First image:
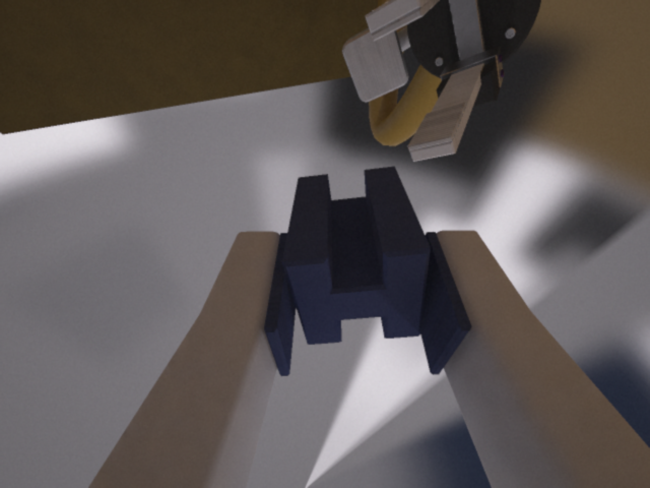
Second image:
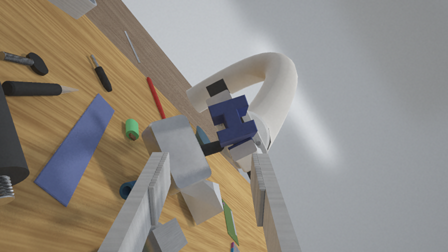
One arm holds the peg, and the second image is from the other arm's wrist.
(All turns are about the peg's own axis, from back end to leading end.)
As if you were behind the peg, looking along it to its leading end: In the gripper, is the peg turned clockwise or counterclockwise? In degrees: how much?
Counterclockwise, 6.8°
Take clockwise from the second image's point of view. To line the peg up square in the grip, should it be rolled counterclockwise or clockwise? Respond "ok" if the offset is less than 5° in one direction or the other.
Counterclockwise
